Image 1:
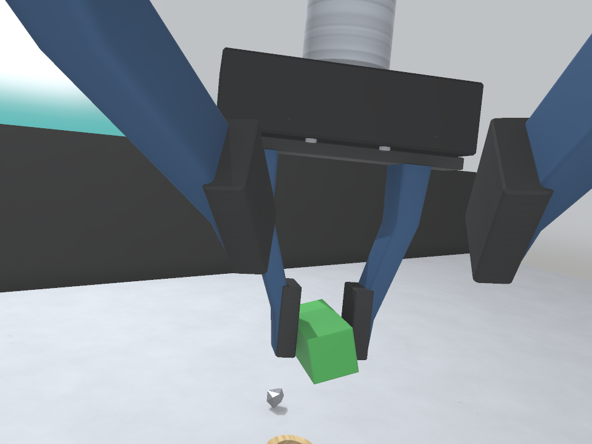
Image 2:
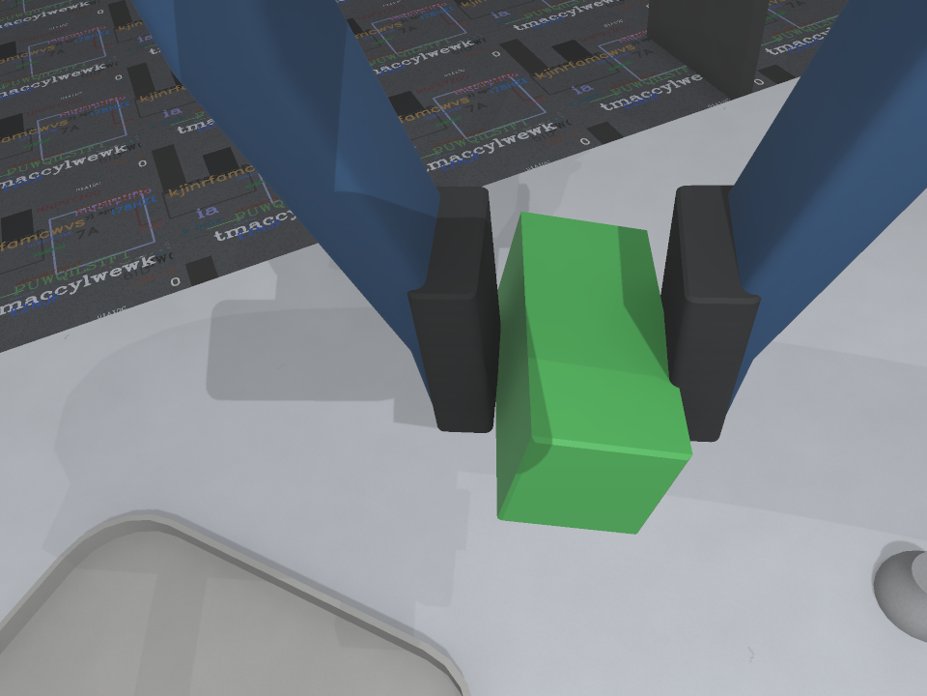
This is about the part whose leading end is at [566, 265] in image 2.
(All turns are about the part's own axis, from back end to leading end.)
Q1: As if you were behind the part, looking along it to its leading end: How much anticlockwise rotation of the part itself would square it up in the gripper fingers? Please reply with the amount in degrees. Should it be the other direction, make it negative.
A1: 15.1

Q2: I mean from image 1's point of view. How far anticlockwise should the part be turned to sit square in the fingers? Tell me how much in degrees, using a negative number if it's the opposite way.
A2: -15.1

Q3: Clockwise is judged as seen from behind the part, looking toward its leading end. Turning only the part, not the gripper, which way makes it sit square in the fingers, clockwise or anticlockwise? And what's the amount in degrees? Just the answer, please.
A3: Anticlockwise, 15.1°
